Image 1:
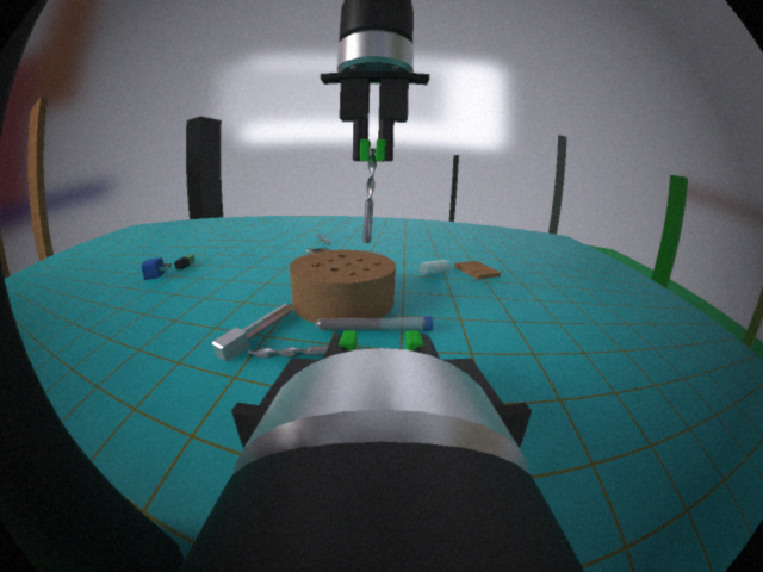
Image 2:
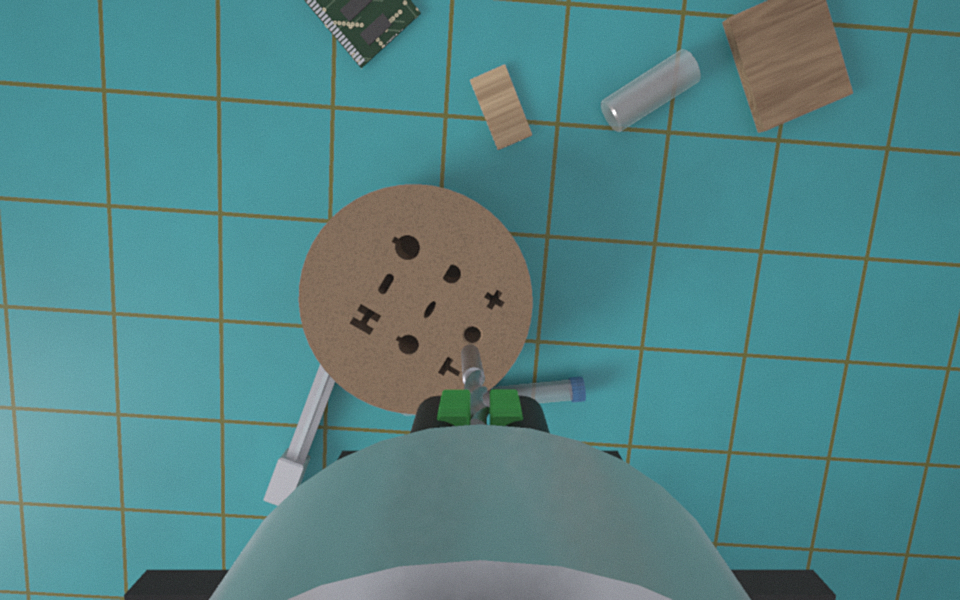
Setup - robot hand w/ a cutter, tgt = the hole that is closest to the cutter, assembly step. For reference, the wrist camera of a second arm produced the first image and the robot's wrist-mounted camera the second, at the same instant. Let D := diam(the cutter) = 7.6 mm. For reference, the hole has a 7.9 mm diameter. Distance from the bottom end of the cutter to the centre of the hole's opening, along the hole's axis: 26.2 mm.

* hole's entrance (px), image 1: [367, 269]
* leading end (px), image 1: [366, 242]
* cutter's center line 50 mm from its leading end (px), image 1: [370, 186]
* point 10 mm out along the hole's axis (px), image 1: [367, 258]
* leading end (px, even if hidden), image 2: [470, 353]
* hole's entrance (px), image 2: [472, 334]
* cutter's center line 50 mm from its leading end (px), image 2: [475, 389]
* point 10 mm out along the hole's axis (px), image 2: [472, 340]
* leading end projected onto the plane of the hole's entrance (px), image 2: [470, 337]
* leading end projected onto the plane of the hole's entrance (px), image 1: [366, 269]
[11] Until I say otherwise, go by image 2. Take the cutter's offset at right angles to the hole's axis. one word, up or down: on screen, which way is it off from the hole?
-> down
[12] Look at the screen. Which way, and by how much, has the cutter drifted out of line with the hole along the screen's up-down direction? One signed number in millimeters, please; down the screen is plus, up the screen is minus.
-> +1.3 mm
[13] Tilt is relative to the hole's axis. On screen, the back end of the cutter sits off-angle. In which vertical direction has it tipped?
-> Up
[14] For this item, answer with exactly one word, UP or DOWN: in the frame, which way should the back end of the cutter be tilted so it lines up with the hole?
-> DOWN
